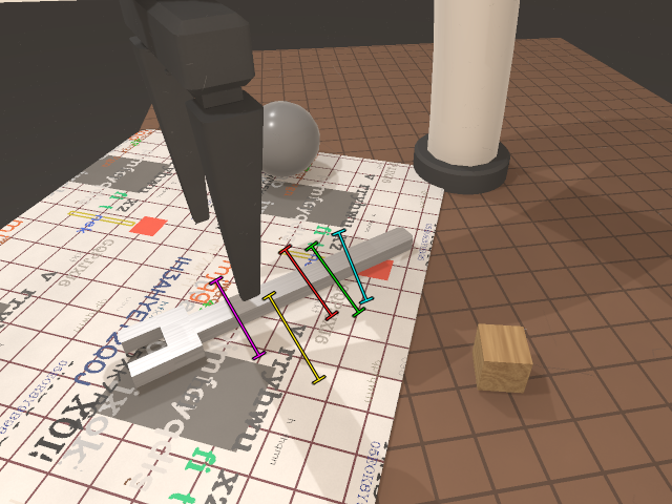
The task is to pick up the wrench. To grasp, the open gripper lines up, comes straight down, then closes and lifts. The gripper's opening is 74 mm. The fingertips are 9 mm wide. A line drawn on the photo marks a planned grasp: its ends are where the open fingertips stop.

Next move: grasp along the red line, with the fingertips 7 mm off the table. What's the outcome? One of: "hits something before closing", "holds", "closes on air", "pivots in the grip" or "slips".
holds
